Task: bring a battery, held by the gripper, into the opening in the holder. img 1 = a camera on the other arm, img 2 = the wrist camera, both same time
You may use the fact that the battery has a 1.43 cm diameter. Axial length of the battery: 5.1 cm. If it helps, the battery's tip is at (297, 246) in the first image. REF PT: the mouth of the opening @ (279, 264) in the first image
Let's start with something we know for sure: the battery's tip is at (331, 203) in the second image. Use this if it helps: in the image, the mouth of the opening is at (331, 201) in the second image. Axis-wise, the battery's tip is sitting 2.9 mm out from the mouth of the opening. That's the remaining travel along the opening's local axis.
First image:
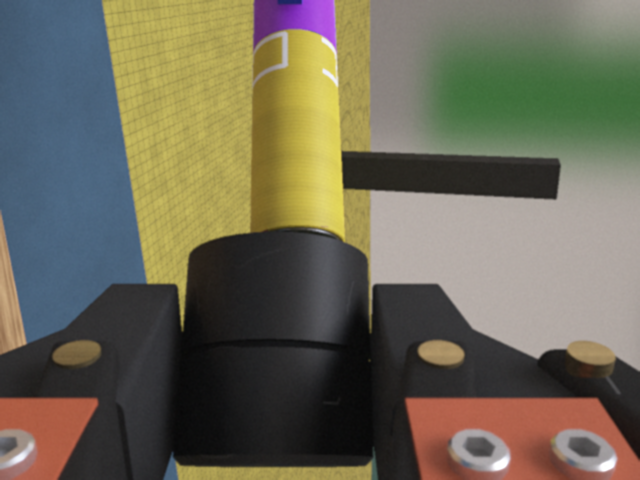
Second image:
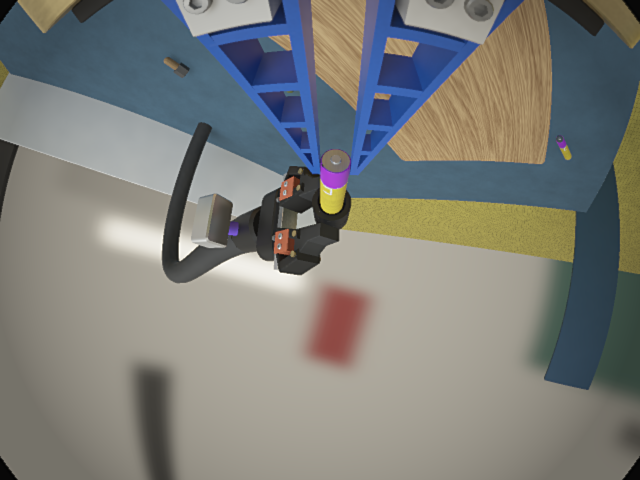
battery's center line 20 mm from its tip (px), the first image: (295, 131)
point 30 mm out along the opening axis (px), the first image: (283, 92)
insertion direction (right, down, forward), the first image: [0.00, 0.94, -0.35]
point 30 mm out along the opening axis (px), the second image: (332, 180)
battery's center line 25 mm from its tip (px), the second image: (333, 185)
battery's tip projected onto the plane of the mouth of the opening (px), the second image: (331, 205)
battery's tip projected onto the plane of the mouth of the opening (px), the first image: (297, 264)

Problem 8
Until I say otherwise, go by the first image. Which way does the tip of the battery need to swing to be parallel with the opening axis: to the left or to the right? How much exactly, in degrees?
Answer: 1.5° left

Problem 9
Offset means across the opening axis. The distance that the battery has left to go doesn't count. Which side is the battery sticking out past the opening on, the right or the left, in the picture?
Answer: right

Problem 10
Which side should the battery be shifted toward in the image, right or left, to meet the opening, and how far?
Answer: Left, 3 mm
